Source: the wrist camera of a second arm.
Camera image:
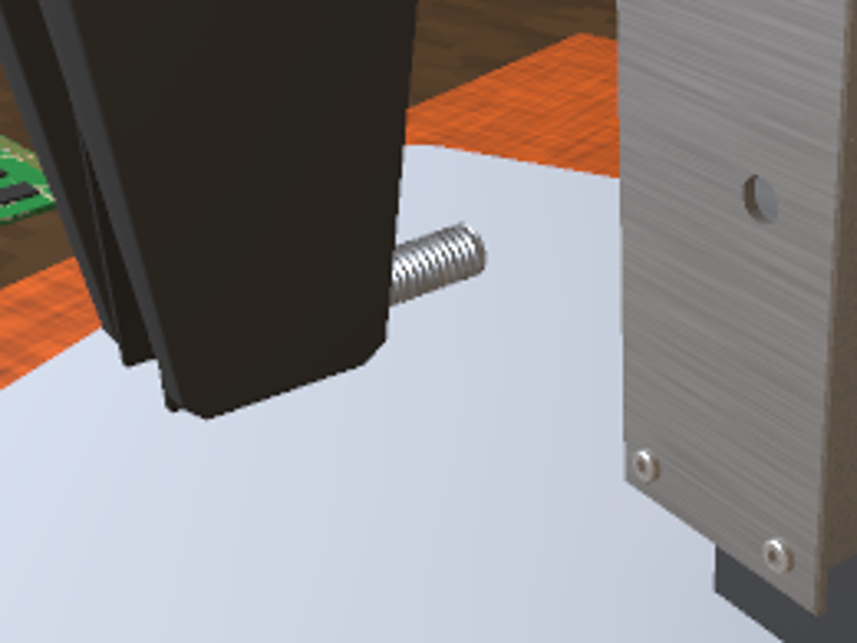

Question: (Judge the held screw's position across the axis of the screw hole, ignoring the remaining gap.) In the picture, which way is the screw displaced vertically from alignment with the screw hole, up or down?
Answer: Up
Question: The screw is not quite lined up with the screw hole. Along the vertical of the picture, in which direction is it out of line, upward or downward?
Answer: Upward
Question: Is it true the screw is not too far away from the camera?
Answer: No
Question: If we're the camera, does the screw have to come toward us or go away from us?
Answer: toward us
